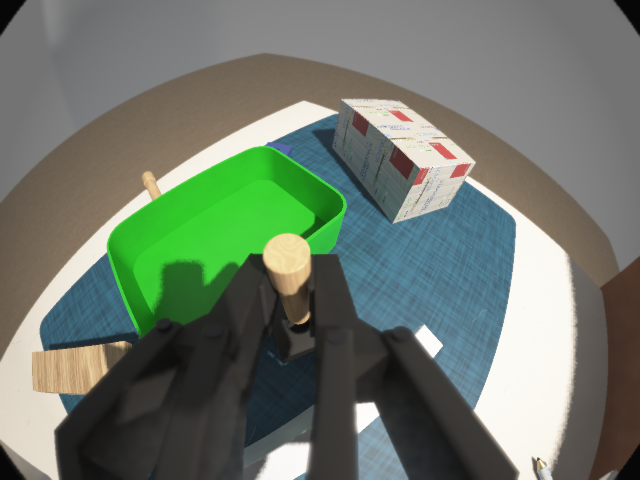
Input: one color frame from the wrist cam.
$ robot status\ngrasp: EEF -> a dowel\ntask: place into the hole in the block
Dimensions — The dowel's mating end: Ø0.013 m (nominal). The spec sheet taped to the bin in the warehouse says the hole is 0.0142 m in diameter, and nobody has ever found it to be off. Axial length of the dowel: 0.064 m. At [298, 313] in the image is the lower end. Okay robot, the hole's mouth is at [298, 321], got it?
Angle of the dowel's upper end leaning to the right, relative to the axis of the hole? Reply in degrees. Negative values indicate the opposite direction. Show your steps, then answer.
Lower end at [298, 313]
50 mm back along its center line: [289, 271]
If it were straight, that would be at [302, 272]
The difference has a component of 12.8 px to the left
At about 2.7 px/mm, that's 12.8 / 2.7 = 4.7 mm
Its upper end leans asin(4.7 / 50) = 5° that way, so its lower end points to the right
Final answer: -5
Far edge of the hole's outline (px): [299, 310]
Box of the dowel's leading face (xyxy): [286, 302, 309, 324]
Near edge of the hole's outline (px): [297, 332]
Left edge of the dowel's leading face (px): [286, 312]
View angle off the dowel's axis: 18°
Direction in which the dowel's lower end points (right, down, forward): [-0.02, 0.58, 0.81]
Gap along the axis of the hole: 15.9 mm
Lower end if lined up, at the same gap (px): [299, 313]
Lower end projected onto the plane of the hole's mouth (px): [297, 320]
